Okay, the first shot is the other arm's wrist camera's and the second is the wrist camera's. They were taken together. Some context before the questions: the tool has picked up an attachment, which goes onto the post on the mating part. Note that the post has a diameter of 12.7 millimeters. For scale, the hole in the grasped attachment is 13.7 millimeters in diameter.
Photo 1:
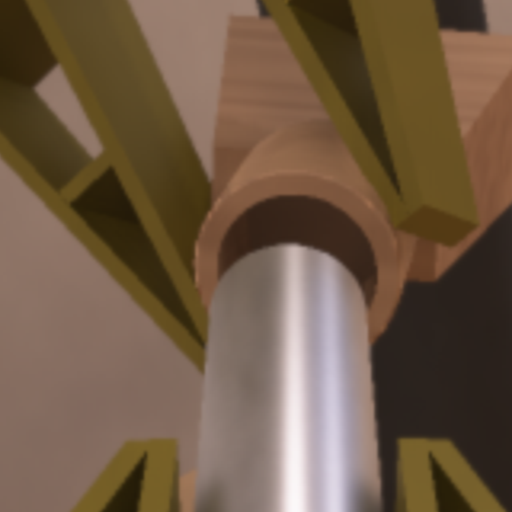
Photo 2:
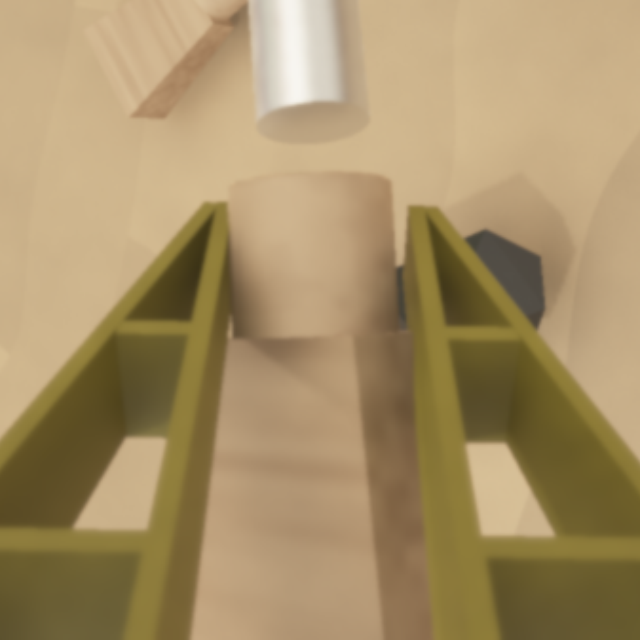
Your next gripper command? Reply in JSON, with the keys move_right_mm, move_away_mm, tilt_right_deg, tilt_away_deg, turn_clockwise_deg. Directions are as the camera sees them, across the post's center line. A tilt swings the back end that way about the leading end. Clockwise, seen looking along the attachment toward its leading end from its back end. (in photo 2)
{"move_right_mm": 0.9, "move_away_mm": -0.1, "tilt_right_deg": 2, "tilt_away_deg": -11, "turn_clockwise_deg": 0}
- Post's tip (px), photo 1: (288, 315)
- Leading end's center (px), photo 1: (296, 272)
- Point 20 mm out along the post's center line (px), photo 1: (288, 214)
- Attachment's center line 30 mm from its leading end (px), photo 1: (343, 173)
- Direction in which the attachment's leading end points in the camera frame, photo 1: [-0.16, 0.42, -0.89]
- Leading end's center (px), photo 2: (309, 183)
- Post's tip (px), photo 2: (313, 123)
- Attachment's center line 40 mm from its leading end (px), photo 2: (325, 564)
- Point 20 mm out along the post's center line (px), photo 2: (327, 300)
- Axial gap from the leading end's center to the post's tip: 6.8 mm
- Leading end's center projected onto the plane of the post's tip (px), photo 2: (305, 124)
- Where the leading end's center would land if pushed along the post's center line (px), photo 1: (297, 310)
